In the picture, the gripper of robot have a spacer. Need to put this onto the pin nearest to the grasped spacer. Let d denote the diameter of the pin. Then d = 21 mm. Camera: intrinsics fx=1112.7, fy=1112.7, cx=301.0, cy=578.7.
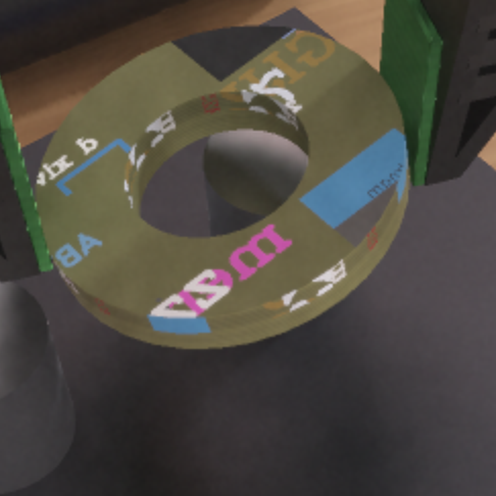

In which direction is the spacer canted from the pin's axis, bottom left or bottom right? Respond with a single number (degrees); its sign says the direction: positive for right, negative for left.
+10
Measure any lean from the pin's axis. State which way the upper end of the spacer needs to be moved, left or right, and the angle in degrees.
Right, 10 degrees
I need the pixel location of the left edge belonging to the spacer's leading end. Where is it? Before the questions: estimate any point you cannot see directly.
(54, 229)
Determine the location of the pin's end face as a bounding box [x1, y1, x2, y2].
[202, 103, 361, 216]
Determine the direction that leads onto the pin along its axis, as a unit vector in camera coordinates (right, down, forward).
[0.01, 0.46, 0.89]
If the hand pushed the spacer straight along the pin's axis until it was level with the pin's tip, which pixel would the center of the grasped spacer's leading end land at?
(229, 223)
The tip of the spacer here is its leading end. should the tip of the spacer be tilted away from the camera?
no
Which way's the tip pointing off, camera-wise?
Away from the camera.
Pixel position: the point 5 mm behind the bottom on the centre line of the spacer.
(217, 169)
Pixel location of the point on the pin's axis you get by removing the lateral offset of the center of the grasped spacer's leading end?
(281, 132)
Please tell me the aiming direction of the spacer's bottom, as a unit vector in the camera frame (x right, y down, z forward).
[0.17, 0.41, 0.90]
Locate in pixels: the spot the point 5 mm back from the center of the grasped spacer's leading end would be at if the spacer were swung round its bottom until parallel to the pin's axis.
(224, 166)
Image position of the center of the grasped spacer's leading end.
(227, 198)
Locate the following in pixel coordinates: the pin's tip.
(282, 158)
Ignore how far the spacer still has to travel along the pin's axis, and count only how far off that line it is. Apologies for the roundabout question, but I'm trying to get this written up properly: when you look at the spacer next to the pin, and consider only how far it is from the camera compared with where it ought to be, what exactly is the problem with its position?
It's too close to the camera
